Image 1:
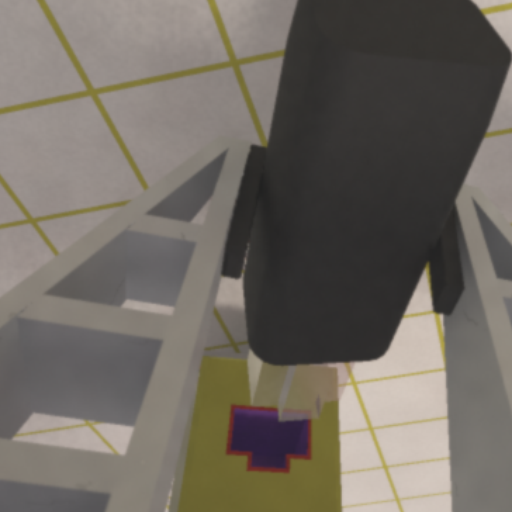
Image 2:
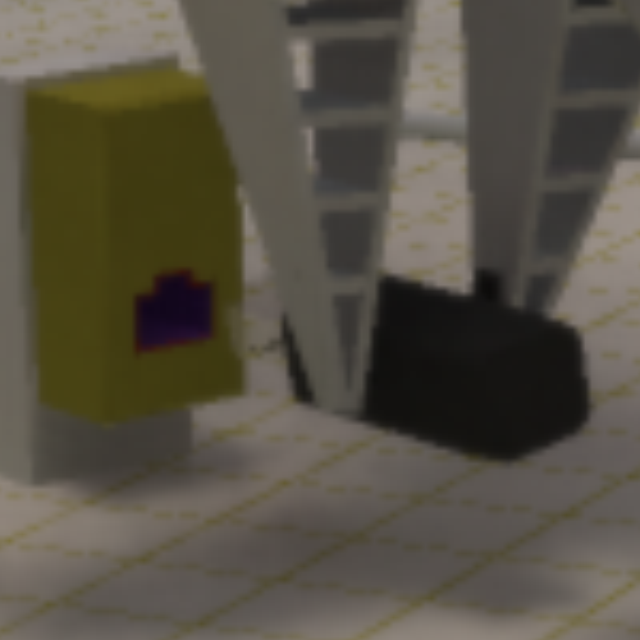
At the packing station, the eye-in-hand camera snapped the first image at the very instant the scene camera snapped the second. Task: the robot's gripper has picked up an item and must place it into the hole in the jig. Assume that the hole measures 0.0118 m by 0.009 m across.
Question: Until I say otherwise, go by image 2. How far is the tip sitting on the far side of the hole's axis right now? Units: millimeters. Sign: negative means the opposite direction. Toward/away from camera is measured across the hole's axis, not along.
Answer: -1.5
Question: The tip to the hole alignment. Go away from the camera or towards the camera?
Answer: Away
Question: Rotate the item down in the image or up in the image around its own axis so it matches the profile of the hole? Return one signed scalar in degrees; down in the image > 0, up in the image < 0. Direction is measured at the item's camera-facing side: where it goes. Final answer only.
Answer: -9.2
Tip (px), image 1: [293, 381]
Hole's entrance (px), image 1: [270, 431]
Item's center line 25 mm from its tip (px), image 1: [332, 254]
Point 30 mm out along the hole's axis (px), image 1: [304, 314]
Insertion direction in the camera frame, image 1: [-0.23, 0.76, 0.61]
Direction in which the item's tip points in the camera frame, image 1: [-0.23, 0.76, 0.61]
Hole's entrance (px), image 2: [174, 316]
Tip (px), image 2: [264, 316]
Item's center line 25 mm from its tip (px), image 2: [384, 350]
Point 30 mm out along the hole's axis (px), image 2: [312, 356]
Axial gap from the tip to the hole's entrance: 20.3 mm
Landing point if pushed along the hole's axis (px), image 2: [172, 291]
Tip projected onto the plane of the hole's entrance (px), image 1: [270, 454]
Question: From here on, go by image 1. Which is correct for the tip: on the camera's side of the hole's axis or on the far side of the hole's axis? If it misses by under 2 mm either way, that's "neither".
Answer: Camera's side
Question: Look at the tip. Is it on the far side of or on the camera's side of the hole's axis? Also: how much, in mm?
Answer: 3.4 mm to the camera's side
